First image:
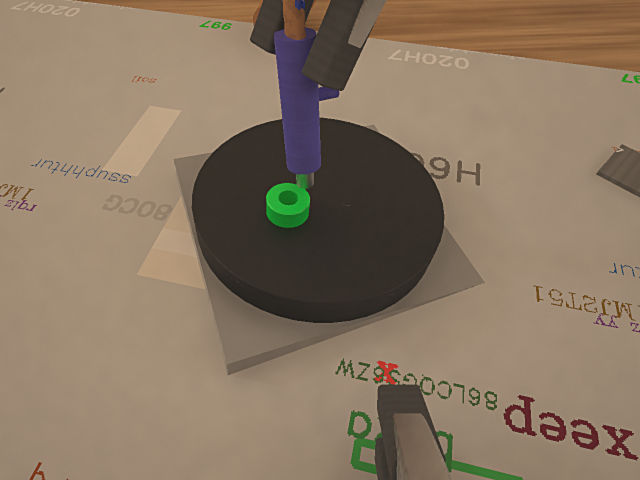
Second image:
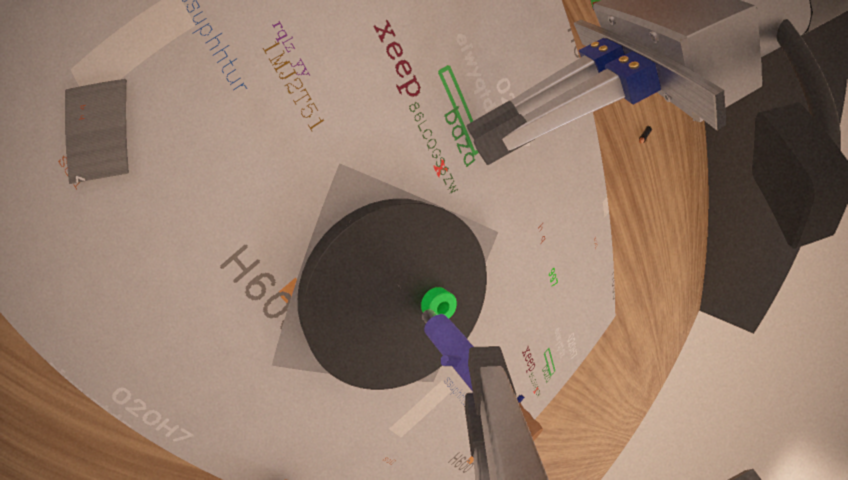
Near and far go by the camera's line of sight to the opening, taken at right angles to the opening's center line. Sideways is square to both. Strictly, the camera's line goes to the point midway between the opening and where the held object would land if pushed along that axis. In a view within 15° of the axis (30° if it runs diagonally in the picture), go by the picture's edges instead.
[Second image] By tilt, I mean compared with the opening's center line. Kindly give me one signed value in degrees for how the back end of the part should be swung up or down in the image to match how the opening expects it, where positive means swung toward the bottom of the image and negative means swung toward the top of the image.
-8.0°
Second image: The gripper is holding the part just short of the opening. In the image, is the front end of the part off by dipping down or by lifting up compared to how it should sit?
up
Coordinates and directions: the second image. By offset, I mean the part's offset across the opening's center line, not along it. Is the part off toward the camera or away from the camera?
toward the camera
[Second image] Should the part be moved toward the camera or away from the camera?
away from the camera
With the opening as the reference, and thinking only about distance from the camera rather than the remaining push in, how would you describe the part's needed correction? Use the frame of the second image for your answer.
Further from the camera
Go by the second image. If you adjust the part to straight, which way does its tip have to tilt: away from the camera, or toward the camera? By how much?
Away from the camera, 7.0 degrees
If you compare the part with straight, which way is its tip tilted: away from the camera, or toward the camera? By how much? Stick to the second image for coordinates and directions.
Toward the camera, 7.0 degrees
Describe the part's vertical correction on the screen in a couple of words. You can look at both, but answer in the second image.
Move it up
